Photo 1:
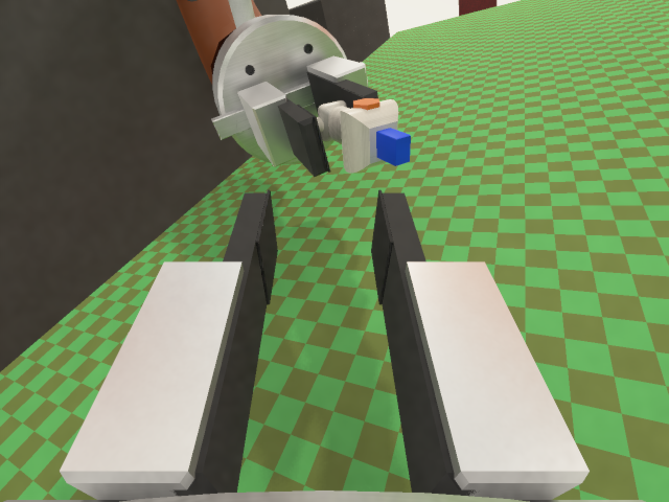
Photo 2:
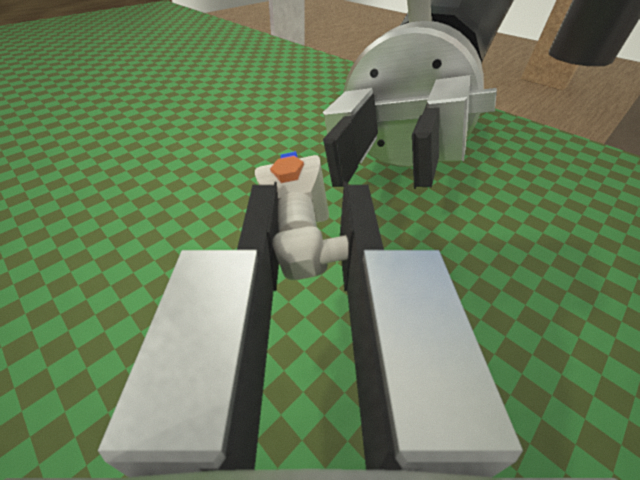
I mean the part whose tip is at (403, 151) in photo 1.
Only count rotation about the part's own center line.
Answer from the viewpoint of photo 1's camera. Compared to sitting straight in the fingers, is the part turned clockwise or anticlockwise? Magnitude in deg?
9.7° clockwise
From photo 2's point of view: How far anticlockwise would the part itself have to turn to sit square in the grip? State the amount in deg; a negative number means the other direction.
-9.7
